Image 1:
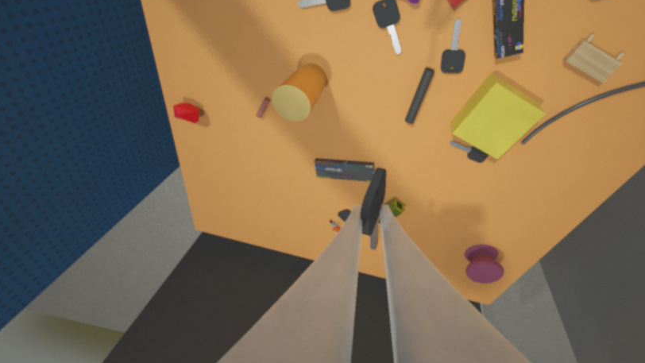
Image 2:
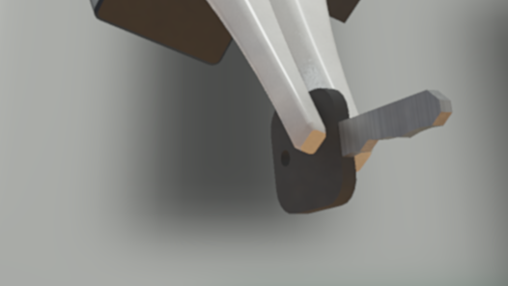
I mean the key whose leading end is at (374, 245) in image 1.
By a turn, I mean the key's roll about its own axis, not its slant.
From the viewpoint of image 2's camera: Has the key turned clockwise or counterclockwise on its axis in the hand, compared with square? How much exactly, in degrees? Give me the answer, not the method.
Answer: 18 degrees counterclockwise
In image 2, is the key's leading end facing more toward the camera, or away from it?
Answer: Toward
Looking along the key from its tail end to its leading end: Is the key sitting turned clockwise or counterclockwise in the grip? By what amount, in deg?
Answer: 18 degrees clockwise
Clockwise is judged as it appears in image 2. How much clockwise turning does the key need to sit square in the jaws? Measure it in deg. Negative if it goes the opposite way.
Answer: 18
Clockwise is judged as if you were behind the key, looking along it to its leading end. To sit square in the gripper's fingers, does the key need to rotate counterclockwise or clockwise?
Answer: Counterclockwise
